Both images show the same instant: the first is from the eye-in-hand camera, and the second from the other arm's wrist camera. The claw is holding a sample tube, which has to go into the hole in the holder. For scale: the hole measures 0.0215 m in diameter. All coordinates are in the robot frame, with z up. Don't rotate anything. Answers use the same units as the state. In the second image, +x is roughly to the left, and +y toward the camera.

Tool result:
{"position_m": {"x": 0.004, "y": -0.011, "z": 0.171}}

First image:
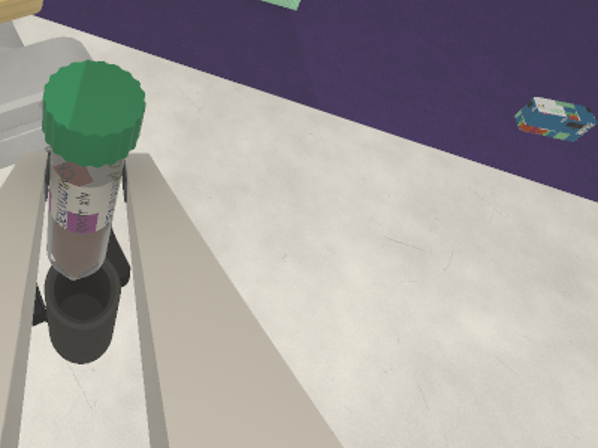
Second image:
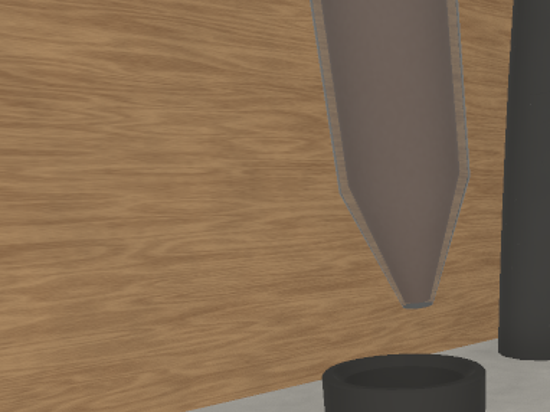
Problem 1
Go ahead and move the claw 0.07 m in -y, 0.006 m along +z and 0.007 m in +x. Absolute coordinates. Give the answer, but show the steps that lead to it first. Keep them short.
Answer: Now at {"x": 0.004, "y": -0.011, "z": 0.171}
Move by {"x": 0.007, "y": -0.070, "z": 0.006}
x: 0.004 + 0.007 = 0.011
y: -0.011 - 0.070 = -0.081
z: 0.171 + 0.006 = 0.177
=> {"x": 0.011, "y": -0.081, "z": 0.177}
